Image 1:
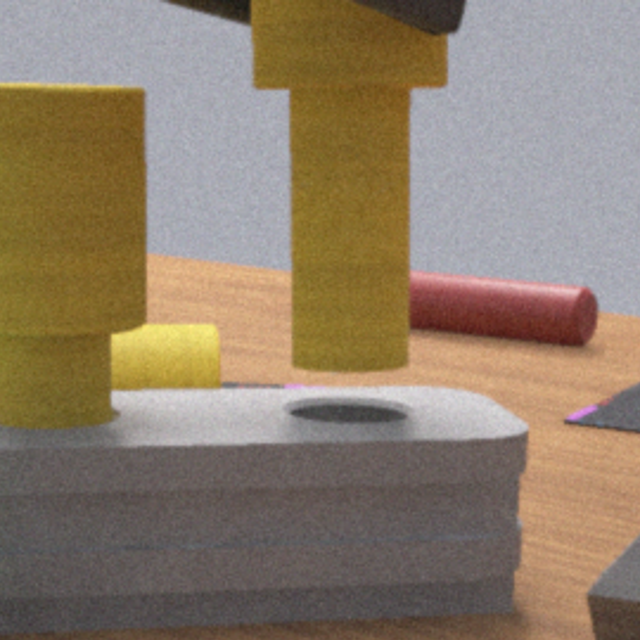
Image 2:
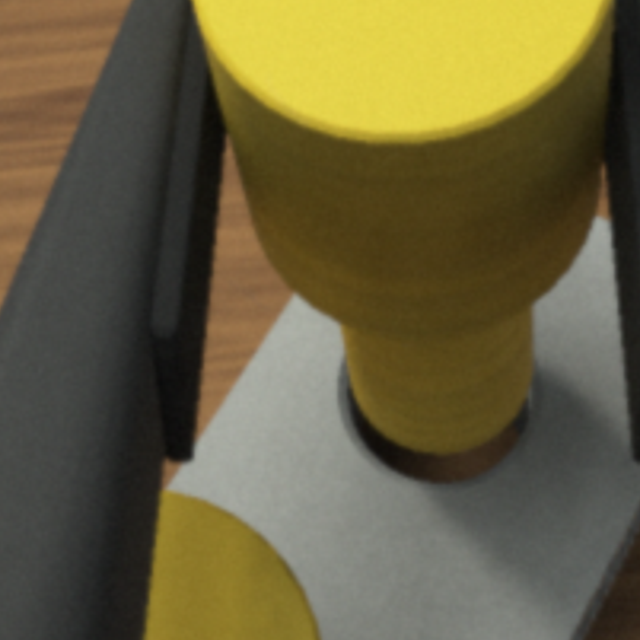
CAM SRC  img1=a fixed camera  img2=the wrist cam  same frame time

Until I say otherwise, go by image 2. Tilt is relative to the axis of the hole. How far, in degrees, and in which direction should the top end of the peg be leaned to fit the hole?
2.7° to the right
